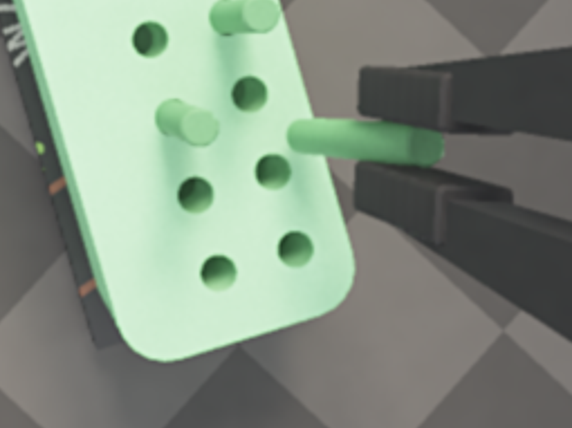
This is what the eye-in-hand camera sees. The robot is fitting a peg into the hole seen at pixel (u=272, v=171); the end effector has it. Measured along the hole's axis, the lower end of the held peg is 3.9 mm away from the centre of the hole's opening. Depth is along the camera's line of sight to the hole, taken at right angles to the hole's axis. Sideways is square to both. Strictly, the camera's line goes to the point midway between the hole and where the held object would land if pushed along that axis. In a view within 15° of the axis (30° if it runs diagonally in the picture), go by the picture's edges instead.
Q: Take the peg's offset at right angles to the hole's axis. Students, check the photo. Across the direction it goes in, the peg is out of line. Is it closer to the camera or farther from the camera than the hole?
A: Farther

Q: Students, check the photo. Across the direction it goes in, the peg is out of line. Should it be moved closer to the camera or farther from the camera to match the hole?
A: Closer

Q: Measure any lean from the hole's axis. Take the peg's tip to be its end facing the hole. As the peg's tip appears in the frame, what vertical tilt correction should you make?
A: Tip tilted up

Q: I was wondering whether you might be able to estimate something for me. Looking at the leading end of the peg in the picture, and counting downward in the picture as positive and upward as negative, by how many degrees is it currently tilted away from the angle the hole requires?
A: +7°

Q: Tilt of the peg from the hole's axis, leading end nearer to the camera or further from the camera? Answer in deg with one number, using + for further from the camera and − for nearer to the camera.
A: -8

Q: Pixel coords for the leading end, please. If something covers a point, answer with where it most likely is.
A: (300, 136)

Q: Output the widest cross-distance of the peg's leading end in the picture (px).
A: 35 px

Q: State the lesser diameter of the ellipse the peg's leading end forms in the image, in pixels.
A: 32 px

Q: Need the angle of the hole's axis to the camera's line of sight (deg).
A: 20°

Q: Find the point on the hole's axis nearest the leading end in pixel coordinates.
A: (280, 175)

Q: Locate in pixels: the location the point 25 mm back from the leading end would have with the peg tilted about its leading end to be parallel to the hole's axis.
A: (370, 156)
